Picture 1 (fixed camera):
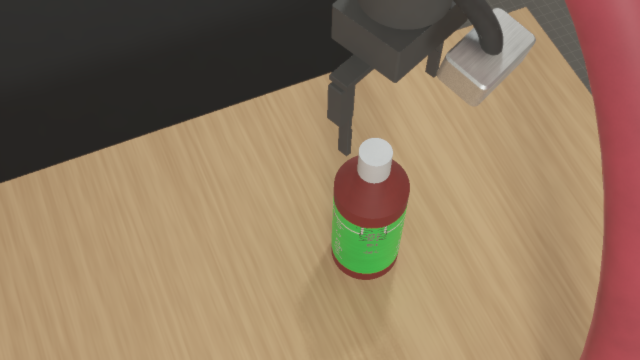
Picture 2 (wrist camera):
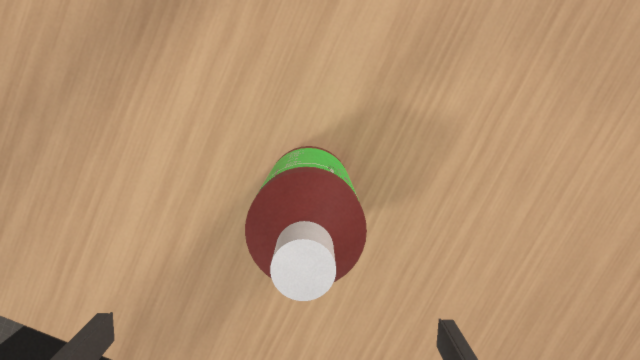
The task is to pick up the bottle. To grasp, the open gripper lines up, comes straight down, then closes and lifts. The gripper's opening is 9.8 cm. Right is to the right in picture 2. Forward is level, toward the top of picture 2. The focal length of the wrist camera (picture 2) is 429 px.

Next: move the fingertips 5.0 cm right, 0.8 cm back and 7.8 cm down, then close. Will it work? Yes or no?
No

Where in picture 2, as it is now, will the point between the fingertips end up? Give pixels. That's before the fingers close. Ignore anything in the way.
(393, 259)

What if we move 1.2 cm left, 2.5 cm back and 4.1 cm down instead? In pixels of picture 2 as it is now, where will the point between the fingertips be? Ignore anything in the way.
(257, 333)

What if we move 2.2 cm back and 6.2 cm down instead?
(289, 302)

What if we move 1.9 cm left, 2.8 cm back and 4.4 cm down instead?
(241, 335)

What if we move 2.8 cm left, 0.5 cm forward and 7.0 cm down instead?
(228, 238)

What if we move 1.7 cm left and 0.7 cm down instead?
(224, 317)

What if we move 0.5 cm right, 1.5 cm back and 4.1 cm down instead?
(299, 308)

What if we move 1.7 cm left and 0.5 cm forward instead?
(218, 313)
